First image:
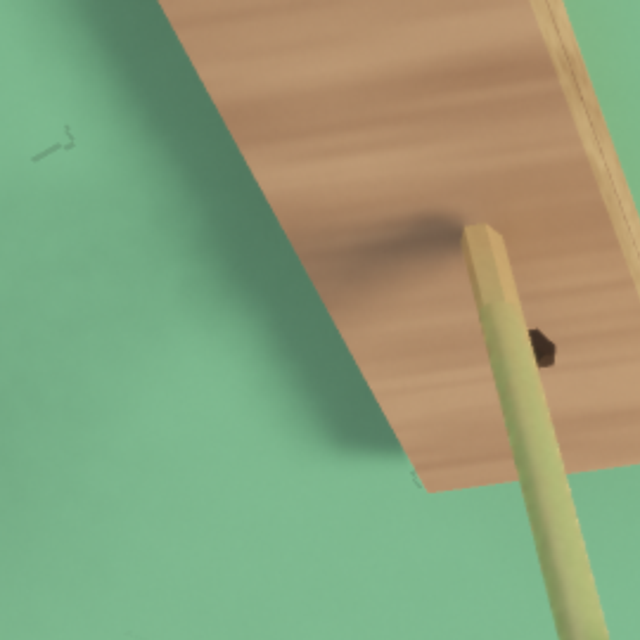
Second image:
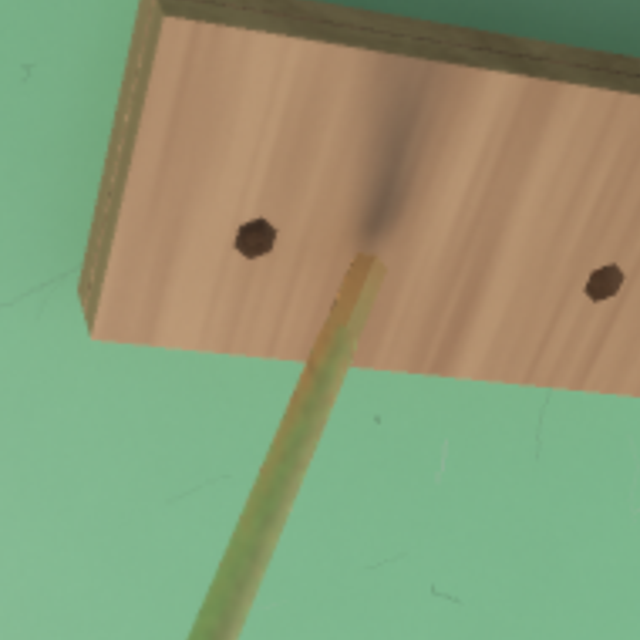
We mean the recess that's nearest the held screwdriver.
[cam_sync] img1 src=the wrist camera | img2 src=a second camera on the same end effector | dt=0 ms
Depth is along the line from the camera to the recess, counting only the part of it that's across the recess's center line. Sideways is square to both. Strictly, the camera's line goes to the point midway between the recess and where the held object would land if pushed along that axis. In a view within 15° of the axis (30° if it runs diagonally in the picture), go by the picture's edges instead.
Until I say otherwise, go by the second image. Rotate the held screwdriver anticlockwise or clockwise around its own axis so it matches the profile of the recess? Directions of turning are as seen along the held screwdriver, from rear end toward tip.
anticlockwise
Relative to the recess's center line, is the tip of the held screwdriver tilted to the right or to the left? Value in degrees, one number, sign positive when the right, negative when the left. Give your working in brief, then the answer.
Tip at (368, 267)
30 mm back along its center line: (268, 506)
If it were straight, that would be at (470, 475)
The difference has a component of 197.0 px to the left
At about 12.96 px/mm, that's 197.0 / 12.96 = 15.2 mm
Its rear end leans asin(15.2 / 30) = 30° that way, so its tip points to the right
Answer: 30
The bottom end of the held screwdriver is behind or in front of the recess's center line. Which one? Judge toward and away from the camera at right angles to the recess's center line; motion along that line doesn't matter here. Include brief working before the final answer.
The second image: tip at (368, 267), recess at (255, 238)
The first image: tip at (481, 238), recess at (535, 349)
Let g be the gap along the axis, d the offset away from the second image's camera, and s the offset to the right in the second image
s ≈ 7.9 mm
In the second image it looks 6.4 mm out along the axis: 0.55 g + 0.84 d - 0.04 s = 6.4
In the first image it looks -4.5 mm out along the axis: 0.46 g - 0.88 d + 0.08 s = -4.5
Solving: g = 1.8 mm, d = 6.8 mm
Answer: behind
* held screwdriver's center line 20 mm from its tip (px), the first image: (523, 403)
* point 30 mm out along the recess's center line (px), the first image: (422, 486)
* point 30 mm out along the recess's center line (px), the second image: (342, 446)
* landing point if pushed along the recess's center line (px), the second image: (363, 255)
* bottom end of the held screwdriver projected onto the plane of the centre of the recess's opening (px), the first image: (487, 232)
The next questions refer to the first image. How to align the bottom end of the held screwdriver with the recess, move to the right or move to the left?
right
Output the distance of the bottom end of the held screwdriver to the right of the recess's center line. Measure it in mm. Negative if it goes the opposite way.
-0.8
